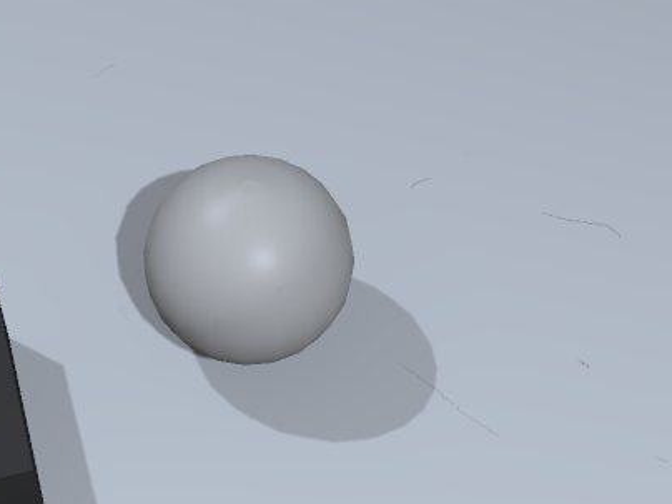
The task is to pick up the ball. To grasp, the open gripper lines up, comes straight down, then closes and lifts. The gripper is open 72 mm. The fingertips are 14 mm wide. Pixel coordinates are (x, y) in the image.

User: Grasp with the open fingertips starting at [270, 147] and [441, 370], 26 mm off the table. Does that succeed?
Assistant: No.
